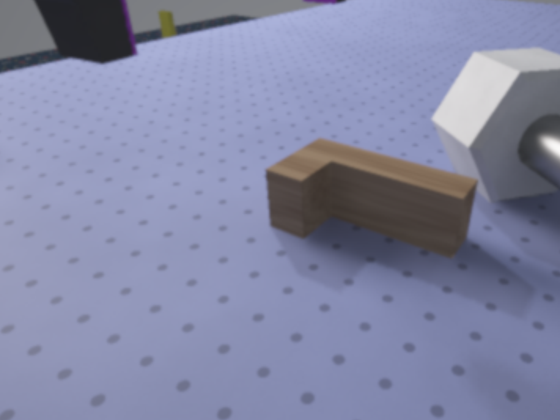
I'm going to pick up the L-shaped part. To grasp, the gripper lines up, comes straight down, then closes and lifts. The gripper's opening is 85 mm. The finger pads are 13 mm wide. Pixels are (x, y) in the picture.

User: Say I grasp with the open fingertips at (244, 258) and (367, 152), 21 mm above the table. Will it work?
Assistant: Yes
